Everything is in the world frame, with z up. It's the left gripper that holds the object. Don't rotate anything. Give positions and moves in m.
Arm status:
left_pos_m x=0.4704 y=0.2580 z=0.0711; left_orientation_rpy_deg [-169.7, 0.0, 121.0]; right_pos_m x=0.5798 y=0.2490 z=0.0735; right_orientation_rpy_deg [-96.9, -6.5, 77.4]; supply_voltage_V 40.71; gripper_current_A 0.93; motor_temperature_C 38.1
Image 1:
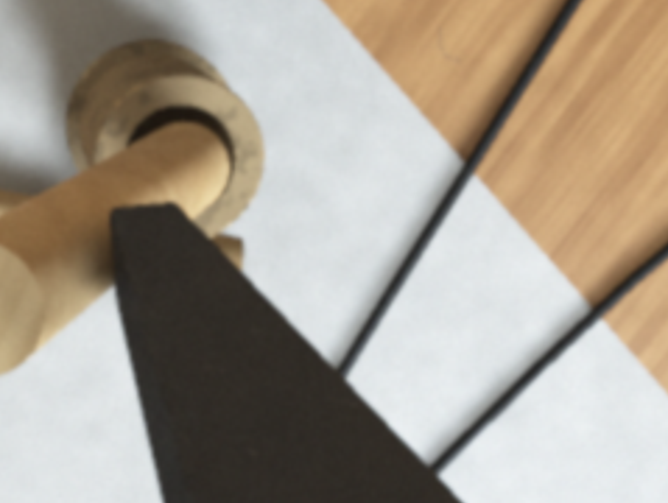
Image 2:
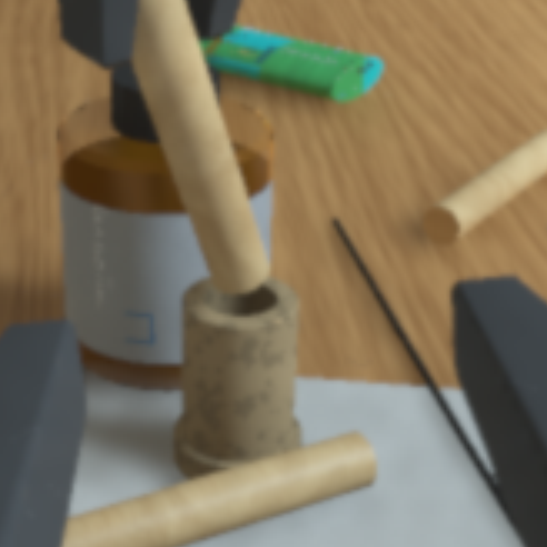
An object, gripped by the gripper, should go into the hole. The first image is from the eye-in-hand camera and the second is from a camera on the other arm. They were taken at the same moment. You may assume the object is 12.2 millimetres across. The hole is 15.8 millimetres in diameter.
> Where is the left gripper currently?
x=0.4704 y=0.2580 z=0.0711
